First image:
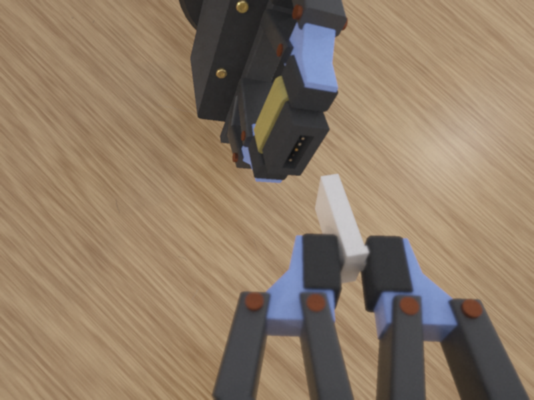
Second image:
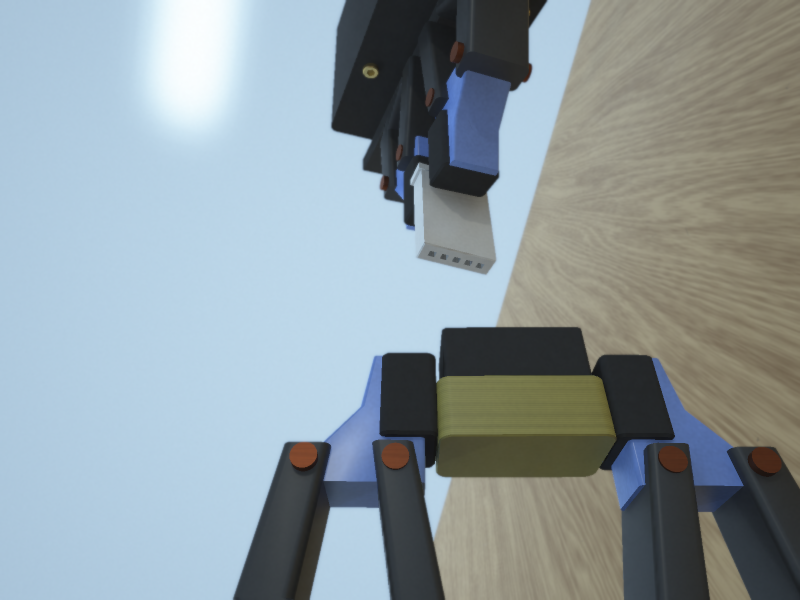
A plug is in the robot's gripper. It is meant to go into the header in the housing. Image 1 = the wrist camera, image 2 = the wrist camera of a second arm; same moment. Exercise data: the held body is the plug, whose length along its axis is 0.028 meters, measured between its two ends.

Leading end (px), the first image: (325, 191)
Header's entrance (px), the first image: (297, 152)
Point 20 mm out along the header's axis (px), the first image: (310, 196)
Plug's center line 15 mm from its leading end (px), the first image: (338, 231)
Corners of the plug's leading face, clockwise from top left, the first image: (320, 175), (338, 173), (330, 205), (314, 207)
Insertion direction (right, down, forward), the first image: [-0.19, -0.82, 0.55]
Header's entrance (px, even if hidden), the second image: (506, 347)
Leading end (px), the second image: (456, 260)
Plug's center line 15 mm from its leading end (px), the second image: (452, 215)
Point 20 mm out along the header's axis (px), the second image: (496, 274)
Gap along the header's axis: 24.5 mm
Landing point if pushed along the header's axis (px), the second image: (463, 347)
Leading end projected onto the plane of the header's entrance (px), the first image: (307, 136)
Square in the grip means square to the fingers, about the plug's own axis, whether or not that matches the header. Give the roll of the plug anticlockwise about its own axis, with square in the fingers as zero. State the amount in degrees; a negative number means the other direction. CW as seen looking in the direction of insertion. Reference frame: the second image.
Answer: -1
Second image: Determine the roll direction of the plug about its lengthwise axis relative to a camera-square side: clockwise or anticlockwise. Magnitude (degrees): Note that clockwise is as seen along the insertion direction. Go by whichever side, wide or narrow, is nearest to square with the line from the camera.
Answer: 27° anticlockwise
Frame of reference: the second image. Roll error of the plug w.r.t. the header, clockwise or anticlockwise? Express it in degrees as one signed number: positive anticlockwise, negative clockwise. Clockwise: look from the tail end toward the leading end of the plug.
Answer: 20
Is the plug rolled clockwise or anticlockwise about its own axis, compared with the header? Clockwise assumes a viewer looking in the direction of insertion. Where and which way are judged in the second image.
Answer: Anticlockwise
